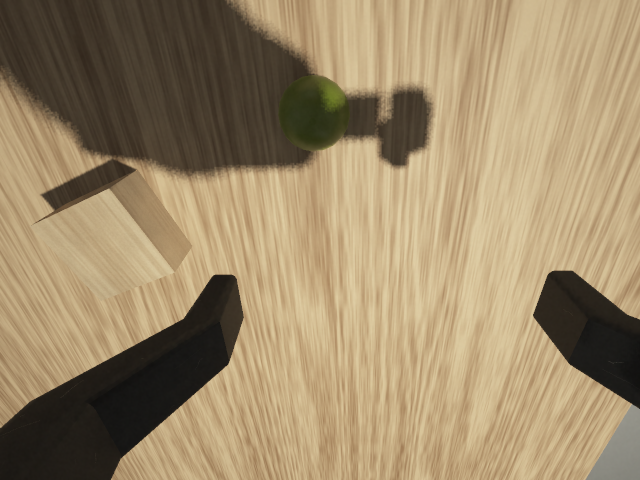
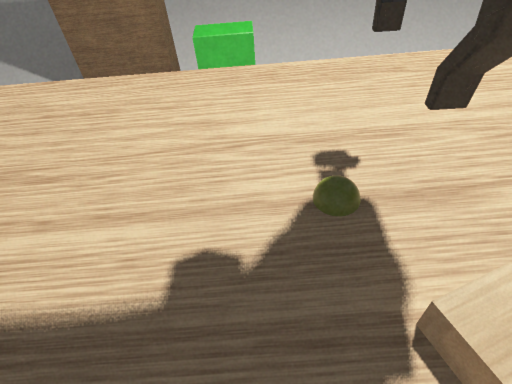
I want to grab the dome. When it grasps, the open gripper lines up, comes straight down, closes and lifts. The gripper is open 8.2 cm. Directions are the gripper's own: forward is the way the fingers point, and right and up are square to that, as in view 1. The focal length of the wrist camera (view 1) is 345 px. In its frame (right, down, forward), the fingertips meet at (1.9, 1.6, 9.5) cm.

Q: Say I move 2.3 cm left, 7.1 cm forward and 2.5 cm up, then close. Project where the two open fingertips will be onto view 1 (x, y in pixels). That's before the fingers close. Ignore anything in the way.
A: (215, 145) and (409, 140)

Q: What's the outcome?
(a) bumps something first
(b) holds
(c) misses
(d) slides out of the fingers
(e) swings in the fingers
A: d

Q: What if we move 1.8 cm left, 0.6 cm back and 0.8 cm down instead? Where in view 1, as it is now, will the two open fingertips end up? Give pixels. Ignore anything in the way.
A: (175, 336) and (474, 335)

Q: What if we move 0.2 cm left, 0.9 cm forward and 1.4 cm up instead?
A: (232, 238) and (527, 234)

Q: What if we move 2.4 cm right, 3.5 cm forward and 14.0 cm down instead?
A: (332, 452) and (479, 453)

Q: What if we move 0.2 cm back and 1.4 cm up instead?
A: (231, 260) and (559, 255)

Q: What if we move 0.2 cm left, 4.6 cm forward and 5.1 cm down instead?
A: (273, 320) and (450, 319)

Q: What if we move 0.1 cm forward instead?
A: (241, 296) and (538, 293)

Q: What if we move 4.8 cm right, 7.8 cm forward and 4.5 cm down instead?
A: (374, 270) and (531, 268)
